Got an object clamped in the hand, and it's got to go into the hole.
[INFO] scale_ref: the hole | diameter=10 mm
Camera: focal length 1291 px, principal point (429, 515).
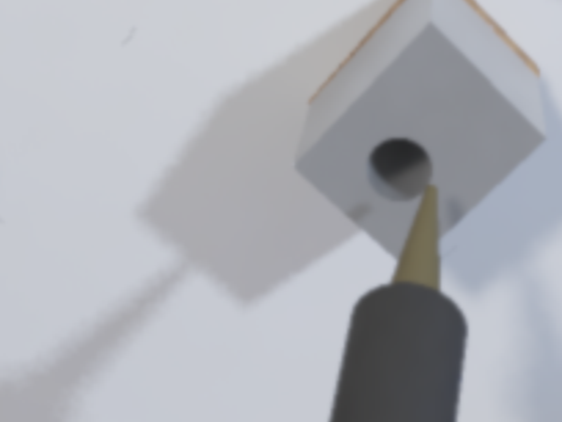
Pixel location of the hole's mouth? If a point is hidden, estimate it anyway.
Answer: (399, 170)
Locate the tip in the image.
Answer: (431, 189)
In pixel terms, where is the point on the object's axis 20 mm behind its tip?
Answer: (416, 281)
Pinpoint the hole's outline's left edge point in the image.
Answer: (366, 167)
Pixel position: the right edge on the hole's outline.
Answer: (432, 172)
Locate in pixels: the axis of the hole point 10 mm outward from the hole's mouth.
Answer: (396, 195)
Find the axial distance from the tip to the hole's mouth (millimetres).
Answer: 8 mm
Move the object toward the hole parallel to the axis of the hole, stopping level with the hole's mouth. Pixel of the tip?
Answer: (432, 169)
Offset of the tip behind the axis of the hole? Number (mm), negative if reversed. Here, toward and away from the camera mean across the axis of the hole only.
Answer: -1
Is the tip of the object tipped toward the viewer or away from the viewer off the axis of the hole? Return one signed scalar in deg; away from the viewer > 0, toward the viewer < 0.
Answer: -16.1
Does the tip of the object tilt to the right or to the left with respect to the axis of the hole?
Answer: right
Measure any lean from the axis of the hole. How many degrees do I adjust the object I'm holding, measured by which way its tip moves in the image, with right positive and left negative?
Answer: -3.7°
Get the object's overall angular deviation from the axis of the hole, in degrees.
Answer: 16.5°
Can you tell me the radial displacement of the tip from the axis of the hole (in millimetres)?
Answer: 5 mm
